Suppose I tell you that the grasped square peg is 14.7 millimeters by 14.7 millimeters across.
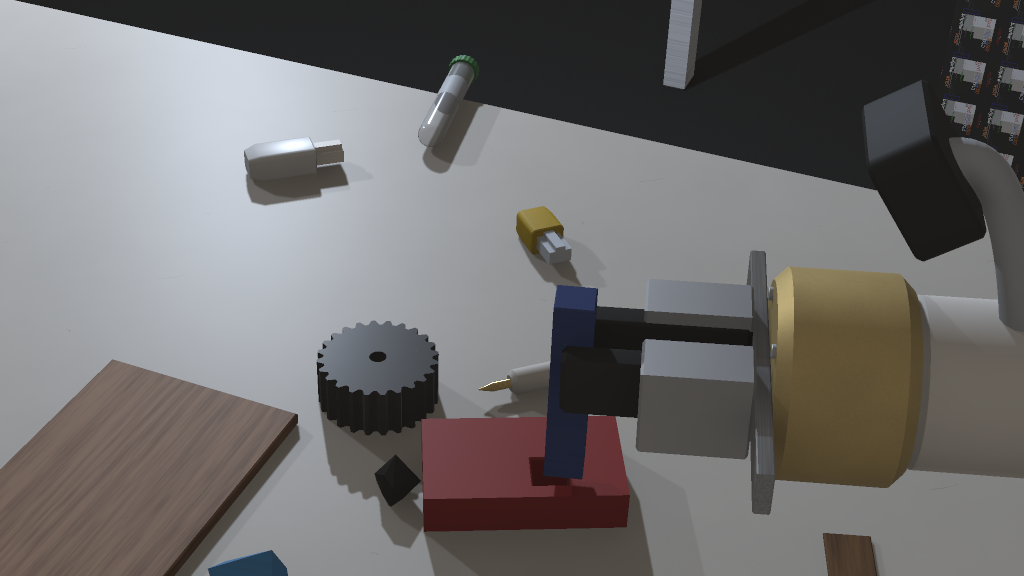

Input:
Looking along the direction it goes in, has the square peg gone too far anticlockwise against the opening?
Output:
No
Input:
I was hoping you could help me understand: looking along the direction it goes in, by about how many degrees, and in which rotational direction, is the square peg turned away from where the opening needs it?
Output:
10° clockwise
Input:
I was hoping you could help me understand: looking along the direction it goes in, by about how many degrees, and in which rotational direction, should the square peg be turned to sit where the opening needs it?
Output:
10° counterclockwise
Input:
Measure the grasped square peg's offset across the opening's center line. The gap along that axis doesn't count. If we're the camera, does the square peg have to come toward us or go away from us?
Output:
away from us
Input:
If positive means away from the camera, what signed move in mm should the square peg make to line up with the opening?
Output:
+3.1 mm
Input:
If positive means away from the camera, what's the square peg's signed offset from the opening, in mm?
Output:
-3.1 mm
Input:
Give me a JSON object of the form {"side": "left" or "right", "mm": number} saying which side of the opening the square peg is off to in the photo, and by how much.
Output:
{"side": "right", "mm": 4.9}
